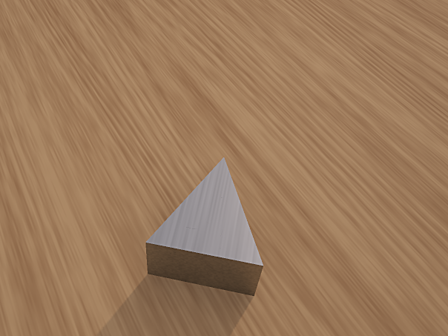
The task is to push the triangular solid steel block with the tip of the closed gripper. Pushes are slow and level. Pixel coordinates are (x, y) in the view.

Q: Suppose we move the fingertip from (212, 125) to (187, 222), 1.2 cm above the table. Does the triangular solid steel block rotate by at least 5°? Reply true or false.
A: false
